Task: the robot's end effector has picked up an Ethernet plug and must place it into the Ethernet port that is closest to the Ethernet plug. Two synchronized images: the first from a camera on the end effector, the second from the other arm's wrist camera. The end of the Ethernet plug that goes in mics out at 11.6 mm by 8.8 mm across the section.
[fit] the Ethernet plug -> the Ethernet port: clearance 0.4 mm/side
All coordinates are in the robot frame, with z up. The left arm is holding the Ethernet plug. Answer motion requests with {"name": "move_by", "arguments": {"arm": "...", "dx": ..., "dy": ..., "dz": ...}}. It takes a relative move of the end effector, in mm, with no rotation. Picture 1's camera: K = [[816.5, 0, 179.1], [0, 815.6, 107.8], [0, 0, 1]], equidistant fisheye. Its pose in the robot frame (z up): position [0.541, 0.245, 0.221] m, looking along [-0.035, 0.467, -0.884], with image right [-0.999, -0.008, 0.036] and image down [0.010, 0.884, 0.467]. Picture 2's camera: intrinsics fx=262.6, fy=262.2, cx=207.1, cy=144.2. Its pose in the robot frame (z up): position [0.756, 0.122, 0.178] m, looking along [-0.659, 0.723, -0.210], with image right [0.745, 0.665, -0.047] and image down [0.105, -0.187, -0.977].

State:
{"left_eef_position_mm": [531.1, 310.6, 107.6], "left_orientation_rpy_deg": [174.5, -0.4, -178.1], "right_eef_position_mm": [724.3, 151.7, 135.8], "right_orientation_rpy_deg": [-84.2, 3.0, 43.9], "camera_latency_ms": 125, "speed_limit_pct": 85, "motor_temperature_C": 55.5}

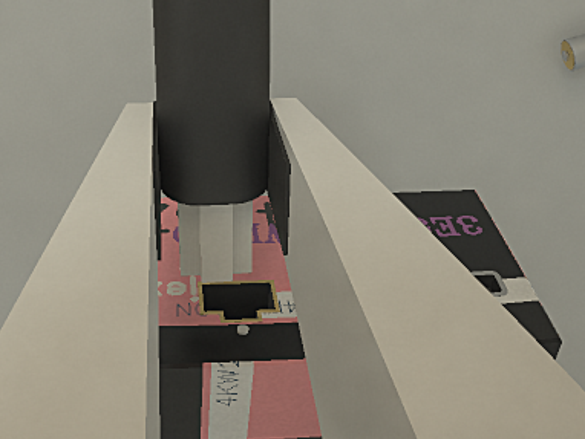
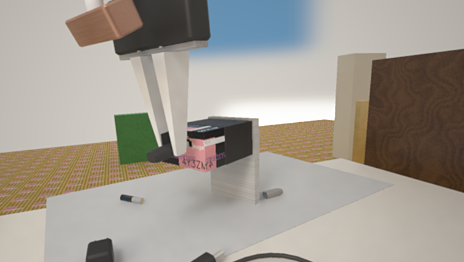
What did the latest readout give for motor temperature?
55.5 C
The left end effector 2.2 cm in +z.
{"name": "move_by", "arguments": {"arm": "left", "dx": 0.0, "dy": 0.0, "dz": 22.0}}
